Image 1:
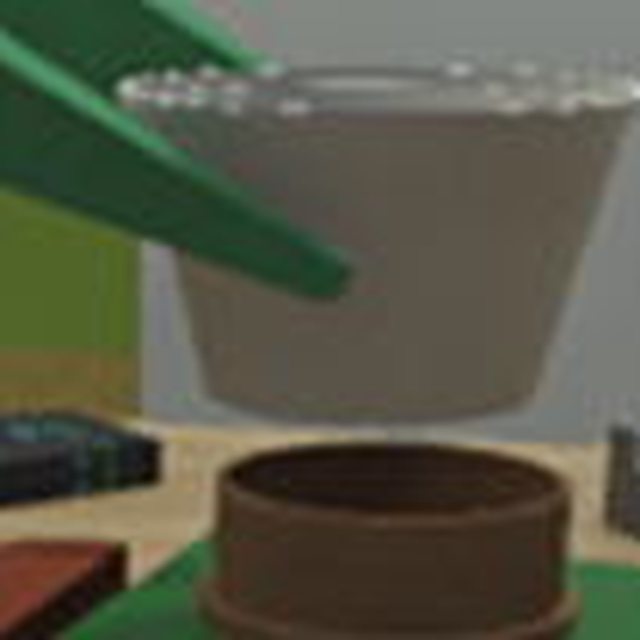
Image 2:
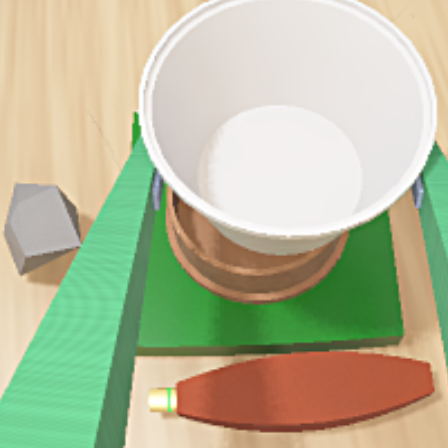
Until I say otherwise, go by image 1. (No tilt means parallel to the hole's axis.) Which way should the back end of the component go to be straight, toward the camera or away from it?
Away from the camera, by 2°.
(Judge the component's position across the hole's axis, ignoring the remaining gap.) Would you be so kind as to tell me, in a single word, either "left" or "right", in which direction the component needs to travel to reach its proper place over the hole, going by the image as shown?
right
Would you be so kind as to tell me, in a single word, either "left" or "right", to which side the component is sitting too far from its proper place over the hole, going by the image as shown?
left
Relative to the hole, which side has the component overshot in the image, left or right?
Left
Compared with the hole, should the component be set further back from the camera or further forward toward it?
Further back
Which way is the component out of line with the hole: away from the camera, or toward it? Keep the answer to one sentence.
It is out of line toward the camera.
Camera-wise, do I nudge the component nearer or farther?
farther
